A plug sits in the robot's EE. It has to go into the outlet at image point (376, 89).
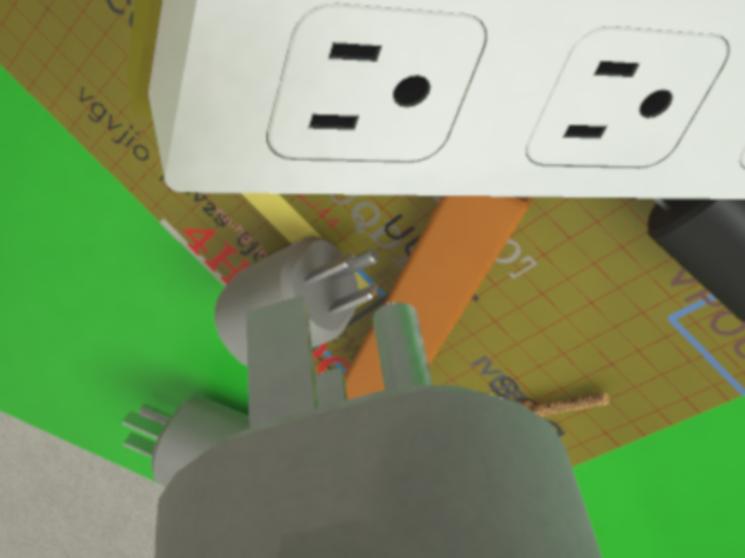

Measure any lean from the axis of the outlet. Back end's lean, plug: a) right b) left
b
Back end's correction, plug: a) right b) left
a
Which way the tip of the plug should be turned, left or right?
It should be turned to the left.
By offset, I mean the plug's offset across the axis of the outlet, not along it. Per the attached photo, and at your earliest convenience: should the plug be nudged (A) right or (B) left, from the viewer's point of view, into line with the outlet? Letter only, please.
A
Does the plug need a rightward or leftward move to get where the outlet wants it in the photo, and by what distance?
Rightward, 15.7 mm
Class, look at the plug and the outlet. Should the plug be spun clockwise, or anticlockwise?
clockwise
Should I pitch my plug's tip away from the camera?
No.
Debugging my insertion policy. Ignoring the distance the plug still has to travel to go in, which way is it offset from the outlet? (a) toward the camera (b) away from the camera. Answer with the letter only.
a
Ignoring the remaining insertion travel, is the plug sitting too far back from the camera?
No.
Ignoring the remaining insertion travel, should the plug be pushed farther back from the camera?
Yes.
